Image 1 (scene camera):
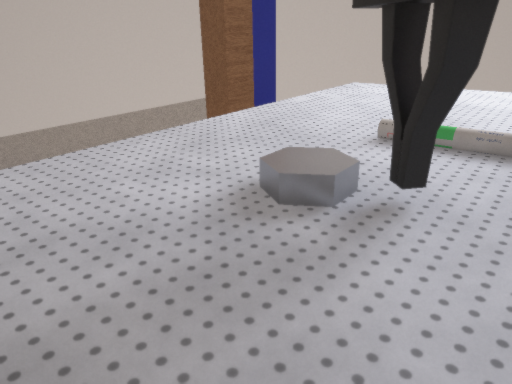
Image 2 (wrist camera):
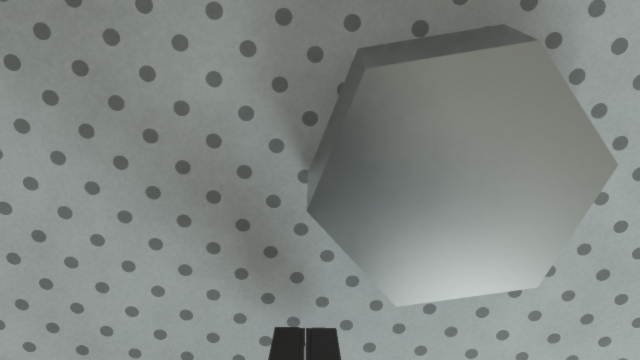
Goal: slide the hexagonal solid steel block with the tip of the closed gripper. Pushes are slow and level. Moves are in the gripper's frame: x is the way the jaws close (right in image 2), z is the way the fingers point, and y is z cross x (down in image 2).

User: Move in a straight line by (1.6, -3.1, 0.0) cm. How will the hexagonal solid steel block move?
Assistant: It slides along with almost no turn.
